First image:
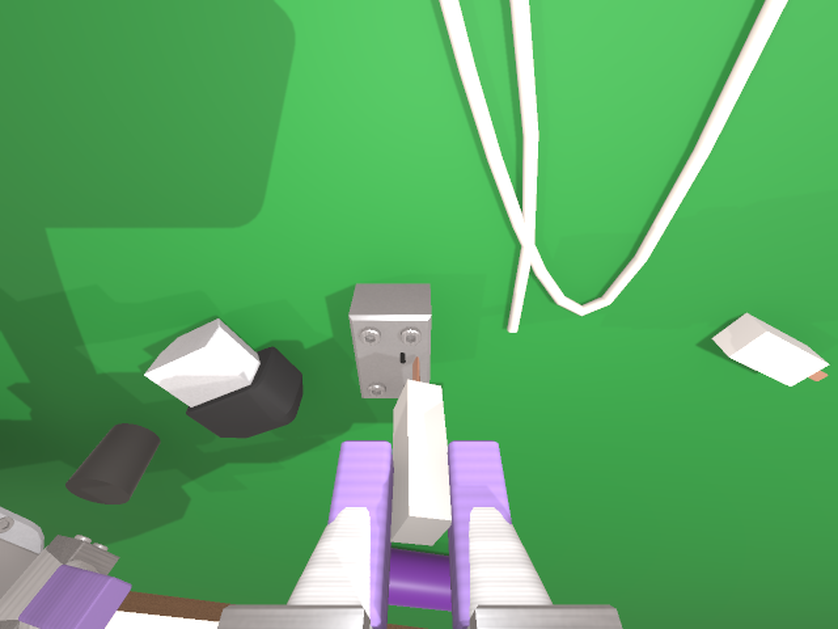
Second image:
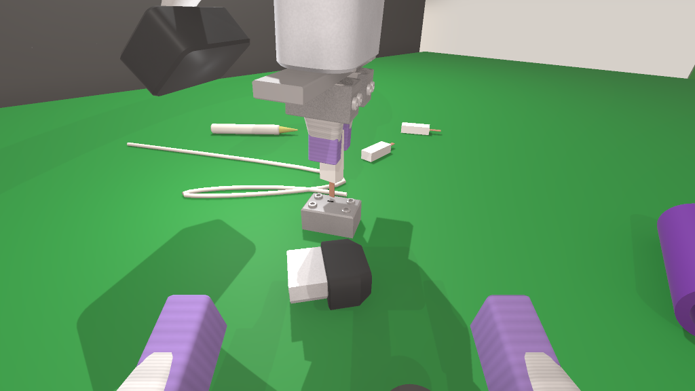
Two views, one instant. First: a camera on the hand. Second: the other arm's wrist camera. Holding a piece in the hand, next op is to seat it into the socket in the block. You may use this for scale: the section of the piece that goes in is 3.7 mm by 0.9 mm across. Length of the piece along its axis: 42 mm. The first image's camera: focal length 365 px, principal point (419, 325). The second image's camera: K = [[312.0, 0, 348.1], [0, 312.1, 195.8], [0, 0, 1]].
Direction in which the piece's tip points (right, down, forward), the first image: [-0.03, -0.64, 0.77]
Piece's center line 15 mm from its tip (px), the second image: (331, 174)
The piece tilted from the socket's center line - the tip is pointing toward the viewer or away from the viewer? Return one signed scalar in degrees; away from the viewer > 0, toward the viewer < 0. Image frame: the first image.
0
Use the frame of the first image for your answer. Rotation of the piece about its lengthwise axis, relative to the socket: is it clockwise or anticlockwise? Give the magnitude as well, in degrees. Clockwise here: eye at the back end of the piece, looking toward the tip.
Can't tell exactly from this view: probably between 35 degrees clockwise and 3 degrees clockwise. I'd look again from closer, or from another side.
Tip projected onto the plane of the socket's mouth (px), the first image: (415, 357)
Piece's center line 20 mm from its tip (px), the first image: (417, 426)
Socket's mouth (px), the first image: (402, 358)
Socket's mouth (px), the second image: (330, 201)
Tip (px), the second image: (331, 196)
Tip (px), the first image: (415, 361)
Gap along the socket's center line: 1.4 mm
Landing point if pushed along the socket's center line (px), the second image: (331, 198)
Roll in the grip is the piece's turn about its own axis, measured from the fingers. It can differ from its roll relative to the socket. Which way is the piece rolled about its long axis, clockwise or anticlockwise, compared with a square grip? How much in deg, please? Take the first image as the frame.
Hard to tell from this view: somewhere between 32 degrees clockwise and 0 degrees. A closer look or another angle would help.
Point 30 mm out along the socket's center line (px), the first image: (397, 462)
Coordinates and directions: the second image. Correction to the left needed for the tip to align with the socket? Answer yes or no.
Yes
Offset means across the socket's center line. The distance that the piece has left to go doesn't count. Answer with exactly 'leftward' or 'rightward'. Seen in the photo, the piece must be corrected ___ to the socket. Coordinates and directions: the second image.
leftward
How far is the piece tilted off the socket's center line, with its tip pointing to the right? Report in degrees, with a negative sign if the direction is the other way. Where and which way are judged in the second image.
0
